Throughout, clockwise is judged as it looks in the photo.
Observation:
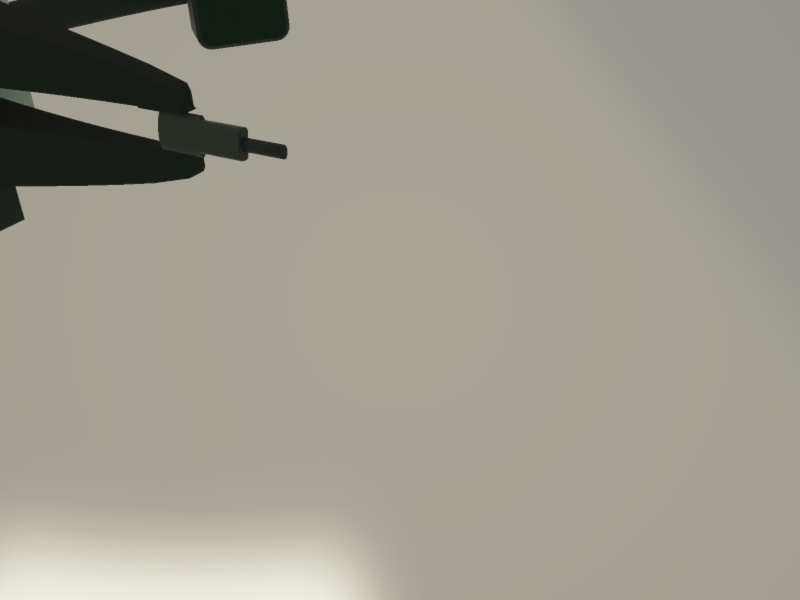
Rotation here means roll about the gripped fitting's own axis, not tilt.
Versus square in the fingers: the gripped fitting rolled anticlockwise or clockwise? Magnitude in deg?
clockwise, 10°
